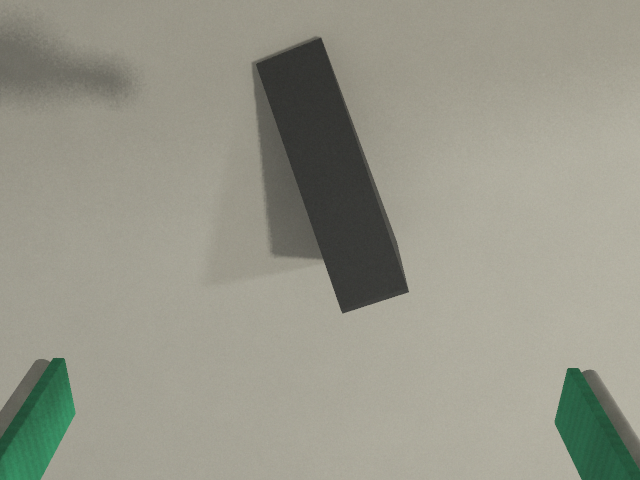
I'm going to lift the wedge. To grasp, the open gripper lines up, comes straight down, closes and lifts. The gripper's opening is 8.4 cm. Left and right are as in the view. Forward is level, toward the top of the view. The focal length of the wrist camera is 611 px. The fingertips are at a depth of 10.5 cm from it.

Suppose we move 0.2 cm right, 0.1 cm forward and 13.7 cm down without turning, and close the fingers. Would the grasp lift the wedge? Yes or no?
No

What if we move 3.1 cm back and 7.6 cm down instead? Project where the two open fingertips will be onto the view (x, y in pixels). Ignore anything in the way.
[182, 302] and [456, 308]

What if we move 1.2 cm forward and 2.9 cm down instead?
[114, 248] and [520, 256]

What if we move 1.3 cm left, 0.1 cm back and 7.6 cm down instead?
[127, 213] and [422, 219]
